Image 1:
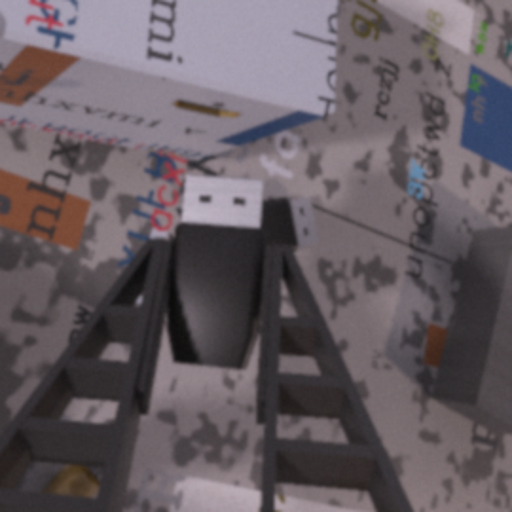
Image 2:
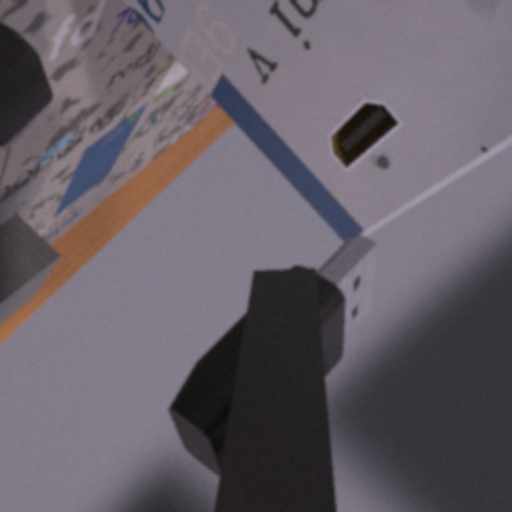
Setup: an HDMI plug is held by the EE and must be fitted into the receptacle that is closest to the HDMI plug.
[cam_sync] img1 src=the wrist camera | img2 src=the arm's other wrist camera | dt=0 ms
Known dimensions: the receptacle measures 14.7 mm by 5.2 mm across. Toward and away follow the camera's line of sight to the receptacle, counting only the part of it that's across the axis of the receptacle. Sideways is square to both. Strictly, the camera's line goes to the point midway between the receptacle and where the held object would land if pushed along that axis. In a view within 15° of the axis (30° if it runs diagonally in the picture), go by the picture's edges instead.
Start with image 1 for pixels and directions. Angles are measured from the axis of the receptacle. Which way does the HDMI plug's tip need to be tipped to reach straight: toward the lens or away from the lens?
Away from the lens, by 2°.

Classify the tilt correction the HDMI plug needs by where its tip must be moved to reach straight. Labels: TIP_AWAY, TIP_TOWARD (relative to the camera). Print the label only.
TIP_AWAY

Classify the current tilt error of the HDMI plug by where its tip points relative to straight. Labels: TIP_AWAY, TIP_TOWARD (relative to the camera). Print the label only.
TIP_TOWARD

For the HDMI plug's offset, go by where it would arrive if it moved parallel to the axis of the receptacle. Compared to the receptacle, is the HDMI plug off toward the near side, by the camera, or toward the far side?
Toward the near side, 12 mm.

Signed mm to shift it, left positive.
5 mm

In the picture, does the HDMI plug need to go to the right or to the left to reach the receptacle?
It needs to go to the left.

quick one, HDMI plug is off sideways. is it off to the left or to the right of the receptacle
to the right
